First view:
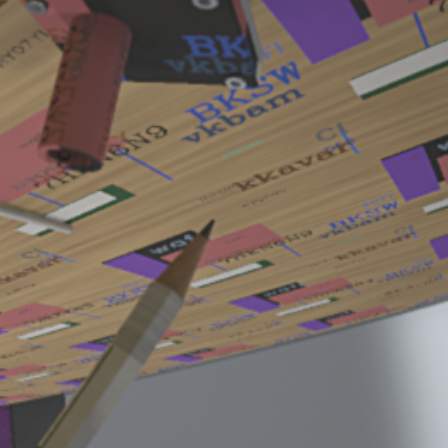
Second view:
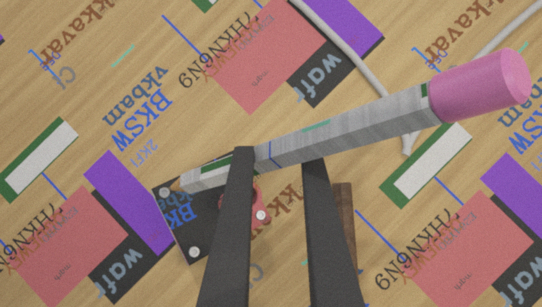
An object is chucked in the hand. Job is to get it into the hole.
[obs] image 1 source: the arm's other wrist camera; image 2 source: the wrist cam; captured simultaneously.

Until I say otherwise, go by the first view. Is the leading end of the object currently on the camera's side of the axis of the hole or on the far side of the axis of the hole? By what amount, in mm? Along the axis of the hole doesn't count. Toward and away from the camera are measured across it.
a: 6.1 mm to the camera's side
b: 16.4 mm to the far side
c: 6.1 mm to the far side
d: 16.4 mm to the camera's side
c
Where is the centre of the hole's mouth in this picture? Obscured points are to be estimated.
x=69, y=159
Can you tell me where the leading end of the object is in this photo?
x=213, y=220
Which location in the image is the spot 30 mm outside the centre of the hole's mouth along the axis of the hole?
x=39, y=278
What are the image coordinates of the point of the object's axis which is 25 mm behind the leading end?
x=159, y=304
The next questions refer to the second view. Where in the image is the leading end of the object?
x=169, y=188
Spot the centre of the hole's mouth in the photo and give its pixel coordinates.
x=246, y=195
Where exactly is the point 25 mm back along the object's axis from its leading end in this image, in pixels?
x=193, y=180
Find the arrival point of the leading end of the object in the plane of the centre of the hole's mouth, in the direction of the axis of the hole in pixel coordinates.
x=168, y=190
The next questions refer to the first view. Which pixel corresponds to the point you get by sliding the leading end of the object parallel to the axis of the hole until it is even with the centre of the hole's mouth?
x=216, y=201
